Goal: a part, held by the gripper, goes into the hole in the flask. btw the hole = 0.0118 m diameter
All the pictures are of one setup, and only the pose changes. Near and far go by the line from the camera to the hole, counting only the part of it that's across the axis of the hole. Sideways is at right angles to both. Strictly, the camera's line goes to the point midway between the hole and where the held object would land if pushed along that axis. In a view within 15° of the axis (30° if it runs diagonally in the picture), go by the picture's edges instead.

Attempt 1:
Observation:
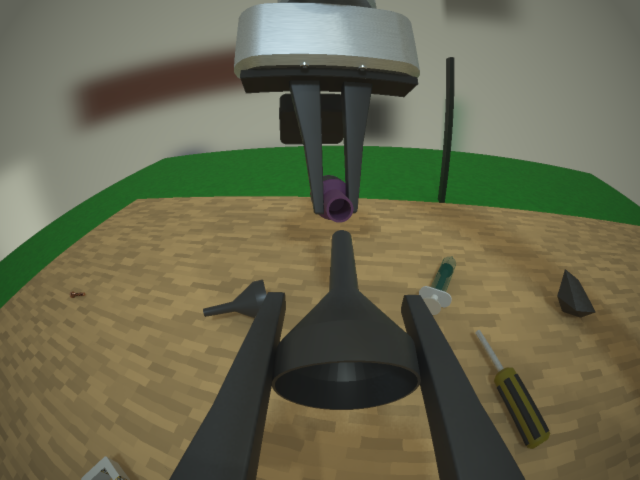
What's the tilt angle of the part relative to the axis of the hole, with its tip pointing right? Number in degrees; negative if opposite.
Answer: 16
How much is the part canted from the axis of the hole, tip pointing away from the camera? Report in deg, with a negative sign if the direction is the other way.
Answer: -14
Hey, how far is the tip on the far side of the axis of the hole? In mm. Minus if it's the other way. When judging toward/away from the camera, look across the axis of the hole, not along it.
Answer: 0.2
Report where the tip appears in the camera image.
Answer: (341, 237)

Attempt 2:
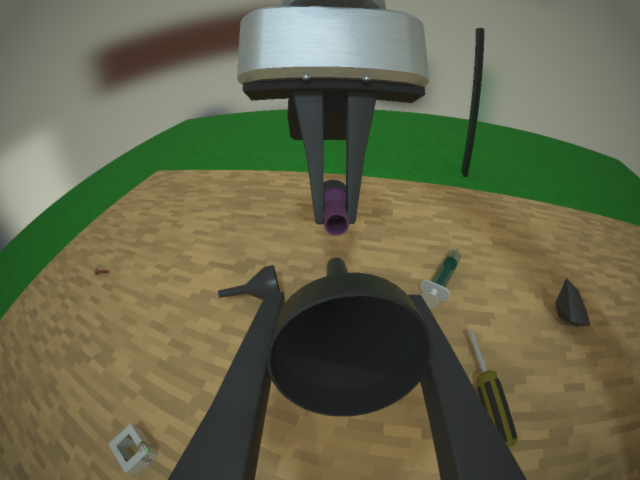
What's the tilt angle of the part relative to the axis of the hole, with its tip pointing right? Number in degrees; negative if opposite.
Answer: -2
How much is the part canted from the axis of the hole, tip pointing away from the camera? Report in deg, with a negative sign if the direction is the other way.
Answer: 12
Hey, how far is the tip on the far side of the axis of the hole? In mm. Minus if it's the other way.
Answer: -0.4
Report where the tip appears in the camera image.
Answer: (336, 266)

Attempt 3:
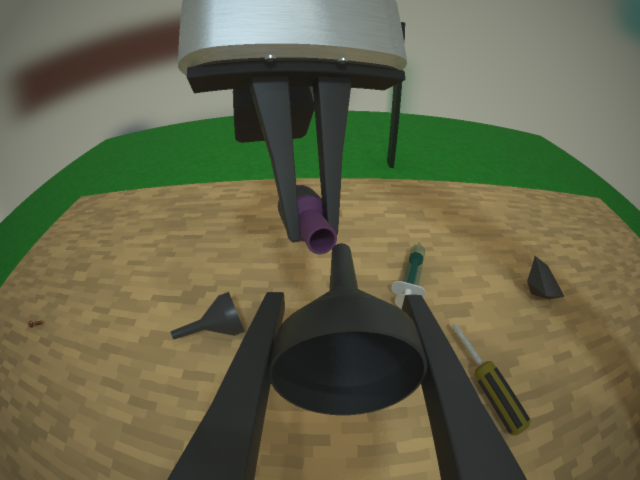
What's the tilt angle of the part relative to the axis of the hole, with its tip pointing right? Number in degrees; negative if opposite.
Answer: 16
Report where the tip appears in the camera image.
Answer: (341, 251)

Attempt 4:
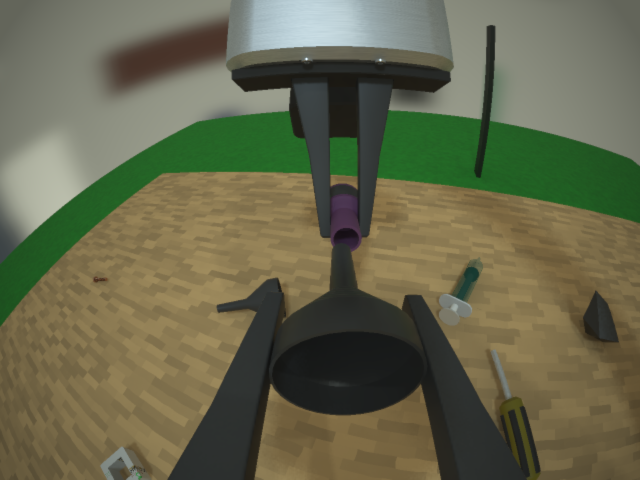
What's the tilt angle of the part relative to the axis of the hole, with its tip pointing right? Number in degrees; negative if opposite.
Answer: 0
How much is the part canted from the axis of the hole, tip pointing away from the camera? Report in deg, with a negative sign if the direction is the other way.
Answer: 0
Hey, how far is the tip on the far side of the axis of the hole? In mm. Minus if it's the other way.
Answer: -0.9
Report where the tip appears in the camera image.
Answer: (341, 251)

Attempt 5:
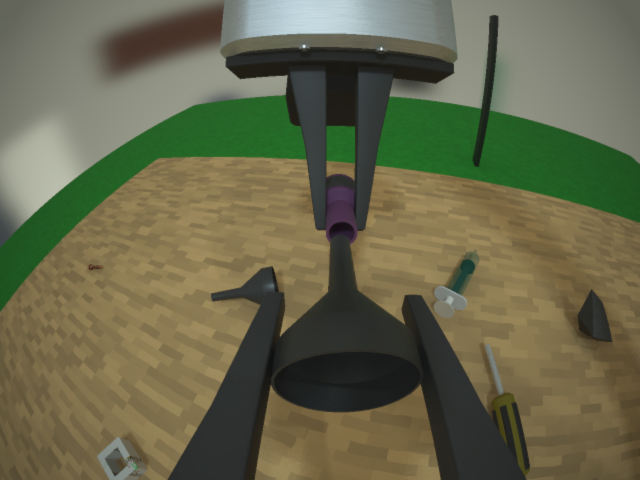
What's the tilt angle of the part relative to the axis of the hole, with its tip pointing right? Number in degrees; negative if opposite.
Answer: 0
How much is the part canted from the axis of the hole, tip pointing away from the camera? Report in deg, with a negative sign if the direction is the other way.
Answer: -4
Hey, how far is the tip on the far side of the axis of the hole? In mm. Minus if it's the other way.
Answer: -2.0
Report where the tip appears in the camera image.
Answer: (339, 242)

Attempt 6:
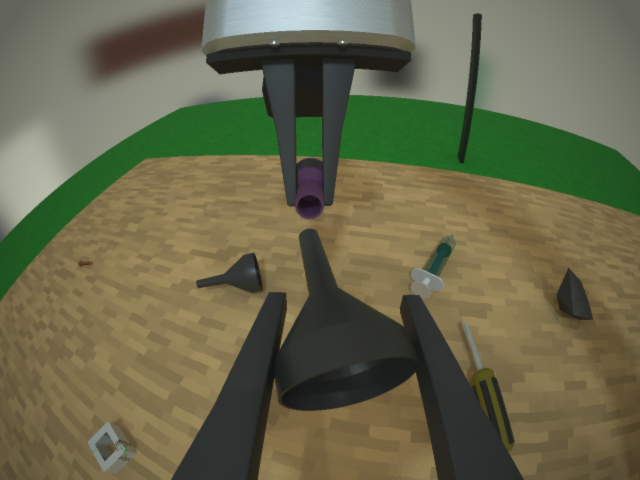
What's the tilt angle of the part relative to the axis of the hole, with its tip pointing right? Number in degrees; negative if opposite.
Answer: -11
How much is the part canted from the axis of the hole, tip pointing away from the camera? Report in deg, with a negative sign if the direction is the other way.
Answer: -10
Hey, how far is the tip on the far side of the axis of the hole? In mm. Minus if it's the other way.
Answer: 0.3
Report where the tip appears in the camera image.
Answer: (308, 236)

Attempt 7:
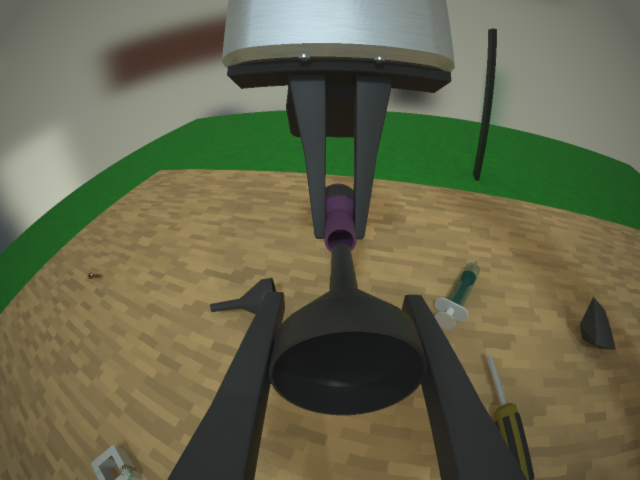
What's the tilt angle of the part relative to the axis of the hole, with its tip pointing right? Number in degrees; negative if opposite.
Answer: 0
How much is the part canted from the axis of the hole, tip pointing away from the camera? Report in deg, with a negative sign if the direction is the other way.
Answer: 0
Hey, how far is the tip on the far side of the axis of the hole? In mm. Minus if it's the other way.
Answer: 0.0
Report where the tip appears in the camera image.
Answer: (341, 251)

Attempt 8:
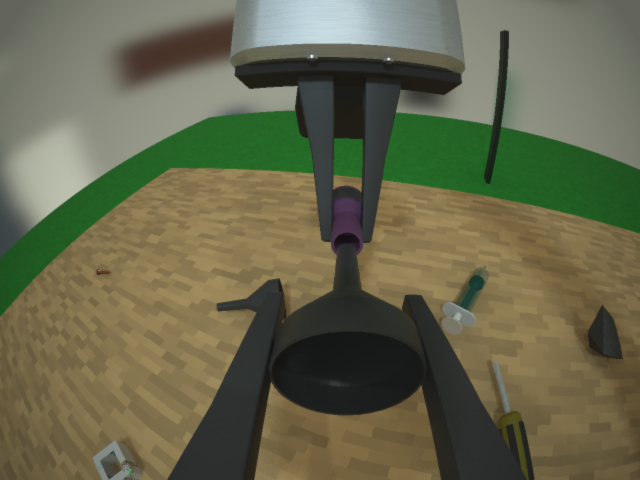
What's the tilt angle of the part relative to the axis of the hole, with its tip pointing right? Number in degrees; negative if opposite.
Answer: 0
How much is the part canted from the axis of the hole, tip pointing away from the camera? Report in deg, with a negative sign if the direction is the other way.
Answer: 0
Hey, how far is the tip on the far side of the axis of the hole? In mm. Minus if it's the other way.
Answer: -0.5
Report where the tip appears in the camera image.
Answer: (346, 251)
